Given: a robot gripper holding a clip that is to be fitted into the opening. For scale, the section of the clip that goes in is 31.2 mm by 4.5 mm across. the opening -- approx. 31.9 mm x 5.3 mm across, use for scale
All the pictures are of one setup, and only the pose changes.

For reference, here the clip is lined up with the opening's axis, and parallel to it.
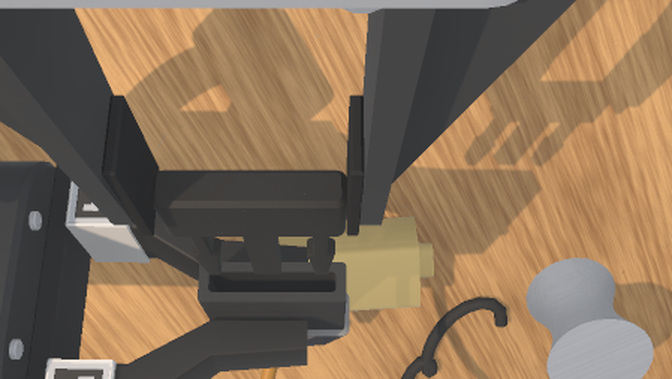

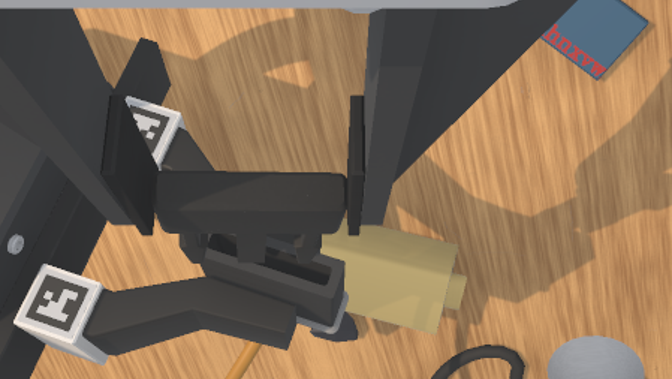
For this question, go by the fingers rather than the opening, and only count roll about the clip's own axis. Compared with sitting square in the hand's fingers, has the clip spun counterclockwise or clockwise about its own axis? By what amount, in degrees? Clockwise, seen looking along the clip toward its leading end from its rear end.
2° counterclockwise
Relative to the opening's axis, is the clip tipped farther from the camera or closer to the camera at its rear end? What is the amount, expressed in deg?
6° closer
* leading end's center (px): (251, 254)
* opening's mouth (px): (269, 257)

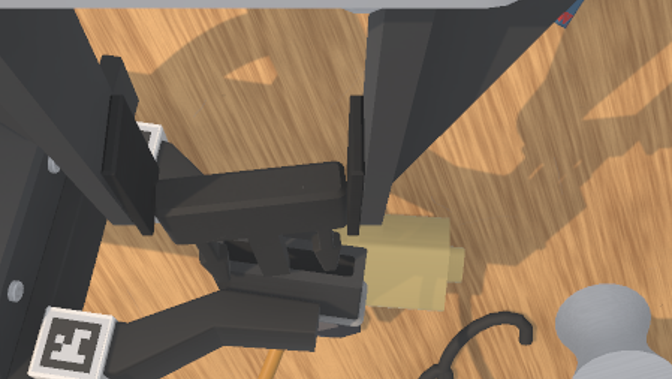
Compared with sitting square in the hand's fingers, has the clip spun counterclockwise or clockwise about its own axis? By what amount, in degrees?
5° counterclockwise
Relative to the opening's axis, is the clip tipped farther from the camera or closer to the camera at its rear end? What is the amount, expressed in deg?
1° farther
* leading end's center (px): (276, 267)
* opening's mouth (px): (287, 257)

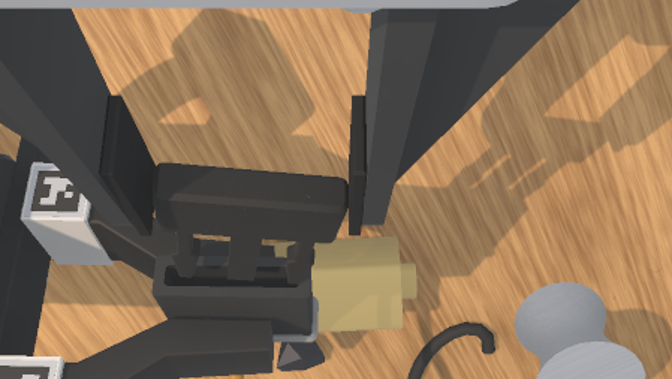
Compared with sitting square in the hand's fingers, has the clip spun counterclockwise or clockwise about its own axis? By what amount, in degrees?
0°
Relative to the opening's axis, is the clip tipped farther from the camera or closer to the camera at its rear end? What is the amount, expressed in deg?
5° closer
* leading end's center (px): (240, 271)
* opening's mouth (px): (231, 276)

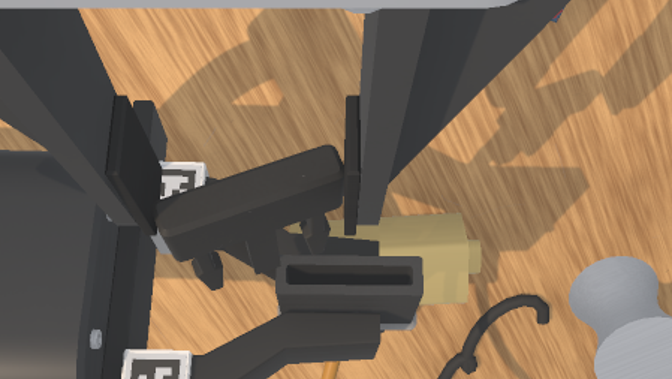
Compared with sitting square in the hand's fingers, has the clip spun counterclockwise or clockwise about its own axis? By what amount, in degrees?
21° counterclockwise
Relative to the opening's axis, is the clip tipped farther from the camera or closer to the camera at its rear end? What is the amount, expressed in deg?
1° closer
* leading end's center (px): (265, 262)
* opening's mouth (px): (349, 275)

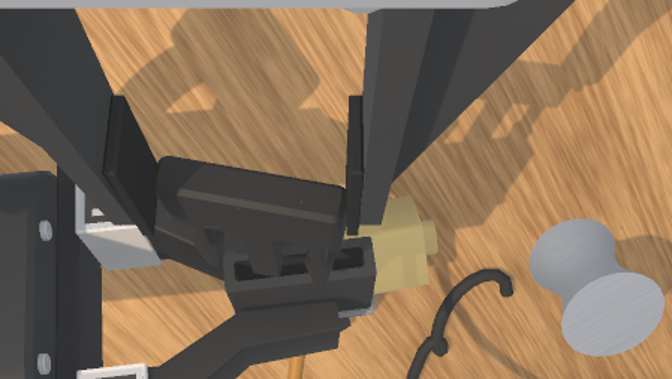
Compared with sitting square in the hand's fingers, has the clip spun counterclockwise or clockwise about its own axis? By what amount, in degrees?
11° clockwise
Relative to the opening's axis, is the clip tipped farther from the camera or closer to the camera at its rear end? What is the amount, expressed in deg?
0°
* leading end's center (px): (268, 267)
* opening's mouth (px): (299, 264)

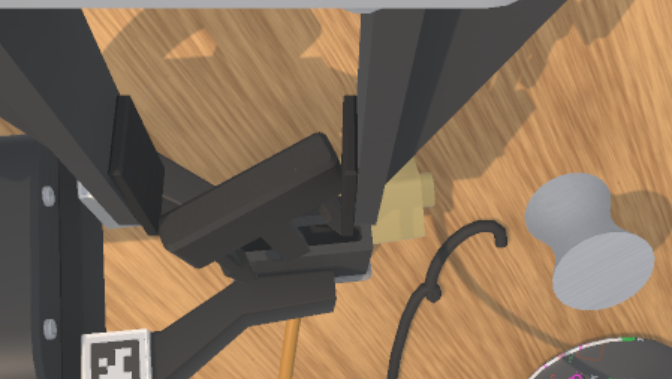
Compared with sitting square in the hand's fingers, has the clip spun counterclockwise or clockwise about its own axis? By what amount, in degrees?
26° counterclockwise
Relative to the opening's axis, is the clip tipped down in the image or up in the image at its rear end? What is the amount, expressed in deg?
0°
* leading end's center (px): (295, 249)
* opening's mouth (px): (297, 236)

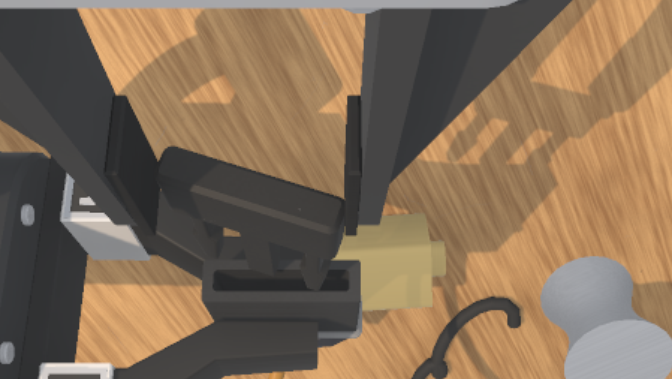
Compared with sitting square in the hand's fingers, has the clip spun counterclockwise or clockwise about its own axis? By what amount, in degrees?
18° clockwise
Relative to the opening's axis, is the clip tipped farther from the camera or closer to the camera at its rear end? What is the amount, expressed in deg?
1° closer
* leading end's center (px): (265, 264)
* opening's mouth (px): (281, 280)
